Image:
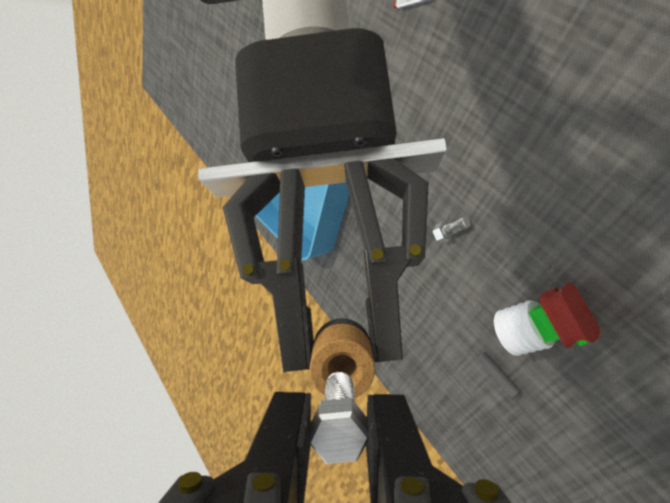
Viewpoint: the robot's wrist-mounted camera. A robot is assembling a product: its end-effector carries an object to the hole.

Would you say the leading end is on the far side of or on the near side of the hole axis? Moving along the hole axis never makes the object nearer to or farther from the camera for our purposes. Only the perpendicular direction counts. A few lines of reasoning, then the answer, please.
Leading end at (339, 384), hole at (342, 371)
Gap along the axis ≈ 7.4 mm
Pushed straight in, it lands at (339, 374)
Its miss has a component of 3.2 px to the far side
Scale that way ≈ 2.51 px/mm
Offset = 3.2 / 2.51 = 1.3 mm
Answer: Far side

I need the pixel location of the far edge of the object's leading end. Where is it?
(339, 396)

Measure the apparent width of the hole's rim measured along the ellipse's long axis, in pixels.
30 px

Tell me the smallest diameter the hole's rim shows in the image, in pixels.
28 px

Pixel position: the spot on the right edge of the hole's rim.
(357, 371)

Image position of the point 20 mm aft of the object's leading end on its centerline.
(339, 416)

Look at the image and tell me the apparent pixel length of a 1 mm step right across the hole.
2.7

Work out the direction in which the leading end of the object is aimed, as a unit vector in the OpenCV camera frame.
[0.02, -0.18, 0.98]
